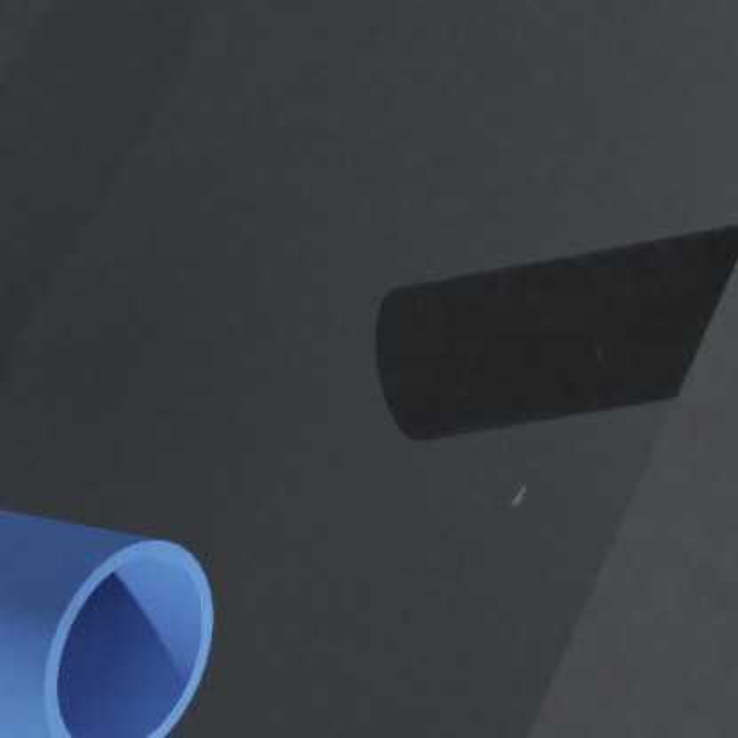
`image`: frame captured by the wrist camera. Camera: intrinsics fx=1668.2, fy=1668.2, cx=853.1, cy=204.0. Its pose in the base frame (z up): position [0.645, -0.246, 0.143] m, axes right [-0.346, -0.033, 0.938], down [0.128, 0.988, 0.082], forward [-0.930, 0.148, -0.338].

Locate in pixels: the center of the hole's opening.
(133, 653)

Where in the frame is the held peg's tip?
(411, 363)

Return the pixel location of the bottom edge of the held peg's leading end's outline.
(415, 441)

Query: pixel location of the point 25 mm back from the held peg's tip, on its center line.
(667, 318)

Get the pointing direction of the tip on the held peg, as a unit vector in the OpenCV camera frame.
[-0.97, 0.18, 0.14]

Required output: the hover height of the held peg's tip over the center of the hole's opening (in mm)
11.0 mm

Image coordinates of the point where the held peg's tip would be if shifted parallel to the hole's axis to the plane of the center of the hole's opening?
(313, 350)

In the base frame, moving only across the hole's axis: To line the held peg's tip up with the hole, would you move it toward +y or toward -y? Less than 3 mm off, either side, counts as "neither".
+y

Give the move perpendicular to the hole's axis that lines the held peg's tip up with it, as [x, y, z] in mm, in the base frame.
[24.0, 21.0, 0.0]

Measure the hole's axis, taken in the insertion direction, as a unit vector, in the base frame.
[0.00, 0.00, -1.00]

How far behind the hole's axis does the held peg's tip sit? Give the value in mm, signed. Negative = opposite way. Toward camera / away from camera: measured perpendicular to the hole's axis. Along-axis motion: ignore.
13.9

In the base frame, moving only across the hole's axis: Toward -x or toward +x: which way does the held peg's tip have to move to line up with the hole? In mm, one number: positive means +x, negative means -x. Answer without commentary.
24.0

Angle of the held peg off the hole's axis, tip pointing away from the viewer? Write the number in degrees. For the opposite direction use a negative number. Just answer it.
-7

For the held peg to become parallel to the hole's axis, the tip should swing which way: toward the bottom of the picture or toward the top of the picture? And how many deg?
up, 17°
